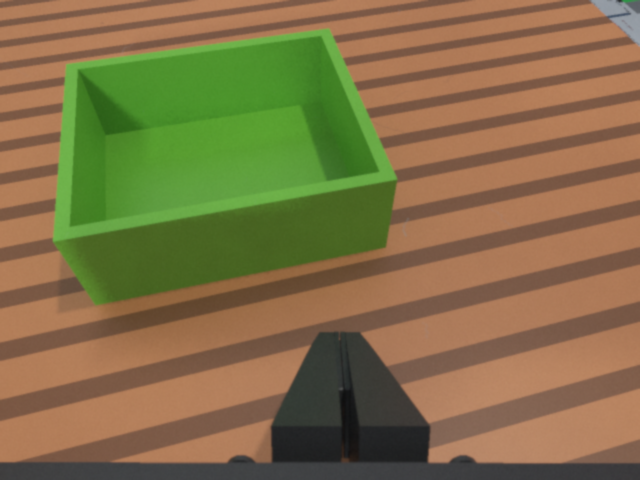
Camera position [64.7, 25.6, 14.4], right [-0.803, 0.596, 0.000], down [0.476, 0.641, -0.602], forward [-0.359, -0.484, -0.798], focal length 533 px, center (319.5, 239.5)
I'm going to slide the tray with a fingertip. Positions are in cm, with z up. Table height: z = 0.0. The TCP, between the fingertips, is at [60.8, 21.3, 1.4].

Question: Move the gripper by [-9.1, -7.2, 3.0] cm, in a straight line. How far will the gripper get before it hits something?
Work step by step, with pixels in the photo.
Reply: Path of the gripper's tip: [339, 361] to [423, 16]
Height above the table: 1.4 cm to 4.5 cm
After 4.3 cm, a finger hits the tray at [358, 185].
Answer: About 4.3 cm
